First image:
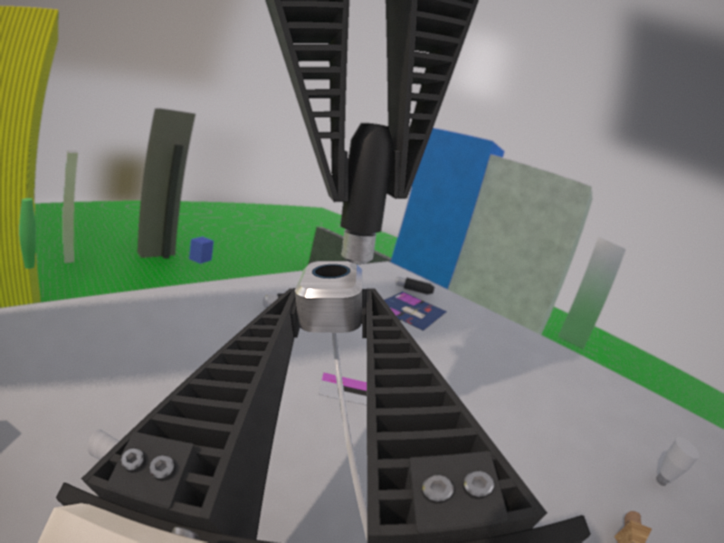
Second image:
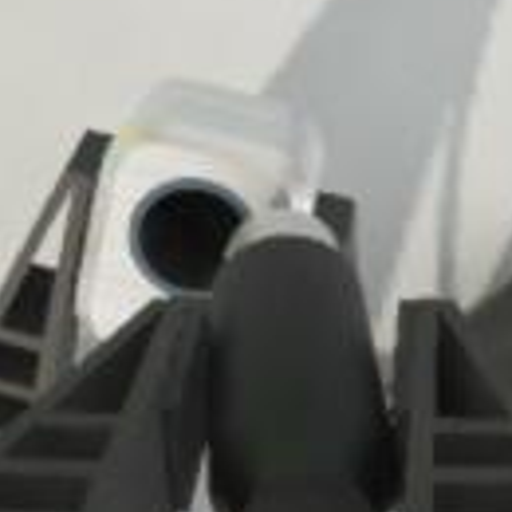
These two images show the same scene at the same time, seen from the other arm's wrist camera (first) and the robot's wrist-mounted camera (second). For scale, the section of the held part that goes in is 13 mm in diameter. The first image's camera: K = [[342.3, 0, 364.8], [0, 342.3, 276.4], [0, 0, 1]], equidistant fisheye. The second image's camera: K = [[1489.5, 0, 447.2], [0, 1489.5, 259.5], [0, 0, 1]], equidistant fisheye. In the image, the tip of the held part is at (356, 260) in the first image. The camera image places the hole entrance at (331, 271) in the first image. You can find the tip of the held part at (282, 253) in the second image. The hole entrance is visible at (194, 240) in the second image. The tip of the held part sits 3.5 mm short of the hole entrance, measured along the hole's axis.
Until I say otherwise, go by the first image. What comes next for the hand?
Swing the held part's tail end 8 deg to the left and 3 deg nearer to the camera, pivoting on its tip. Move the held part 10.7 mm to the left and 2.3 mm nearer to the camera. Then guide it straight in.
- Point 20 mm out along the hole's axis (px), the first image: (329, 224)
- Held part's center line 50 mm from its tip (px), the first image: (372, 139)
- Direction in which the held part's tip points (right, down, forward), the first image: [-0.13, 0.93, 0.34]
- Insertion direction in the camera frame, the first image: [0.00, 0.92, 0.40]
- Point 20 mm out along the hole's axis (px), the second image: (165, 319)
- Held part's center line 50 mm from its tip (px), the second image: (304, 489)
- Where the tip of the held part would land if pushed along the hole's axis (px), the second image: (285, 241)
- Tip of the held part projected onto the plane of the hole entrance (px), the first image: (356, 268)
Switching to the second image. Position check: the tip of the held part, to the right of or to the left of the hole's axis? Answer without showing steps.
Right
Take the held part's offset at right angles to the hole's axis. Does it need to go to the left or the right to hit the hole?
left
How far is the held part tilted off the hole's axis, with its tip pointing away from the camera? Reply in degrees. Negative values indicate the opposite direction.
4
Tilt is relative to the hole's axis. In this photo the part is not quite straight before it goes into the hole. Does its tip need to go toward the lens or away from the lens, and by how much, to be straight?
Toward the lens, 4°
